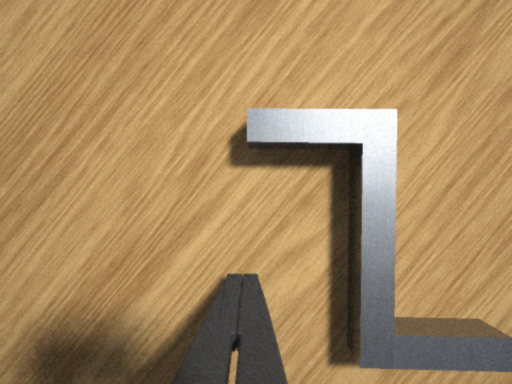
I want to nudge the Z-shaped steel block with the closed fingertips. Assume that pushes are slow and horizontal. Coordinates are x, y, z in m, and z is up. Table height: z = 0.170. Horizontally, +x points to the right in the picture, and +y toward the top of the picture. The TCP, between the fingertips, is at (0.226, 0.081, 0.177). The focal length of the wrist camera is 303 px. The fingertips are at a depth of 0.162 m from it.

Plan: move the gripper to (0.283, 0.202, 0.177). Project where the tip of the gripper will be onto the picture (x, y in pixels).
(349, 54)

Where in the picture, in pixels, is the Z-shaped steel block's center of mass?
(370, 235)

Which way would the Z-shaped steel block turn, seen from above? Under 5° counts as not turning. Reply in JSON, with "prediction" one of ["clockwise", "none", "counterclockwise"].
{"prediction": "clockwise"}
